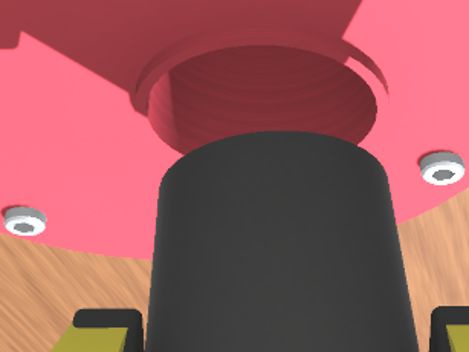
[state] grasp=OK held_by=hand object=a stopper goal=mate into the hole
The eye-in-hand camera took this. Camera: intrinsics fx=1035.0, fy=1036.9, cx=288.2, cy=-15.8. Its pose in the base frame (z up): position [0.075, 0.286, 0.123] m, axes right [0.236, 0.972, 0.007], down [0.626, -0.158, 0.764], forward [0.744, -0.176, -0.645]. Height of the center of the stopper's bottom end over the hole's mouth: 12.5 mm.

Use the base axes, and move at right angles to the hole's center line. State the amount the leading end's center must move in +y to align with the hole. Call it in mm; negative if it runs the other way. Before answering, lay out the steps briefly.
Move right ≈ -1.6 mm, along [0.25, 0.97, 0.00]
Move away from the camera ≈ 1.1 mm, along [0.97, -0.25, 0.00]
y: -1.6 × 0.97 + 1.1 × -0.25 = -1.8 mm
Final answer: -1.8
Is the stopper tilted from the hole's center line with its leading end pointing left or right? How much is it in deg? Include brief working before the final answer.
Leading end at (274, 192)
10 mm back along its center line: (277, 266)
If it were straight, that would be at (273, 266)
The difference has a component of 3.6 px right
At about 8.26 px/mm, that's 3.6 / 8.26 = 0.4 mm
Its rear end leans asin(0.4 / 10) = 2° that way, so its leading end points left
Final answer: left, 2°
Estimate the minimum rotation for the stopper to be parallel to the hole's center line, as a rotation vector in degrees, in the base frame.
[3, 0, 0]
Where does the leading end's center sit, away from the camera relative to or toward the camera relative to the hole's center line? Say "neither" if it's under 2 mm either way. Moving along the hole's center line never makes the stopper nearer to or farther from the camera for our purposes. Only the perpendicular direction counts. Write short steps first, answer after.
Leading end at (274, 192), hole at (262, 114)
Gap along the axis ≈ 12.5 mm
Pushed straight in, it lands at (274, 109)
Its miss has a component of 4.4 px toward the camera
Scale that way ≈ 4.08 px/mm
Offset = 4.4 / 4.08 = 1.1 mm
Final answer: neither
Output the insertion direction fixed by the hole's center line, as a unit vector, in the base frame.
[0.00, 0.00, -1.00]
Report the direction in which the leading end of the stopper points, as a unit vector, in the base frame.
[-0.01, -0.04, -1.00]
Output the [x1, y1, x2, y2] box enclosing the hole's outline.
[146, 45, 377, 172]
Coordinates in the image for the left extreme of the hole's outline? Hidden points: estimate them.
(146, 113)
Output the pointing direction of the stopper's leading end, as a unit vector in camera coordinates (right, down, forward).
[-0.05, -0.76, 0.65]
